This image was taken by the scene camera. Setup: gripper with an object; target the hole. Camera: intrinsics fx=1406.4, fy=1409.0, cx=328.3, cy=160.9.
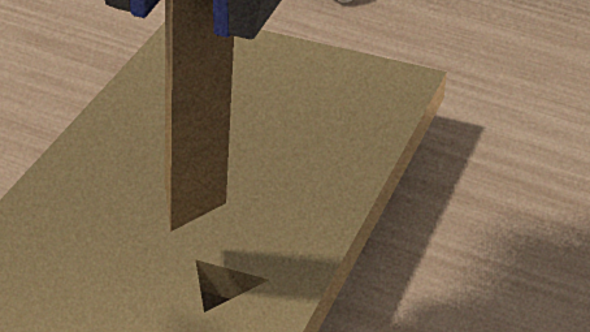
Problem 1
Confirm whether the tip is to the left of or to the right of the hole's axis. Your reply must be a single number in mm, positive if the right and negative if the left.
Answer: -5.2

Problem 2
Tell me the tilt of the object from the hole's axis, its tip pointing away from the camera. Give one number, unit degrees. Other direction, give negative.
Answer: 8

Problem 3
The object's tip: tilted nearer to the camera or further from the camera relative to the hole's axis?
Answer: Further

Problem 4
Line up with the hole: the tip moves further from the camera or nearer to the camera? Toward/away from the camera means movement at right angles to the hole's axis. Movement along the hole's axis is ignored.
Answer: Nearer

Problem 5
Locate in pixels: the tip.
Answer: (187, 205)

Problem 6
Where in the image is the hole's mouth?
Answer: (223, 283)

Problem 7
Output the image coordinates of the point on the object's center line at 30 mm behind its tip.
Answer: (190, 44)

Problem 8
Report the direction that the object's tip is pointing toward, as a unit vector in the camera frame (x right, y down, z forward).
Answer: [-0.08, 0.72, 0.69]

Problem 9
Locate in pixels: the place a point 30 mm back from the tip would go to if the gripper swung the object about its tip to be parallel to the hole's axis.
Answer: (185, 25)
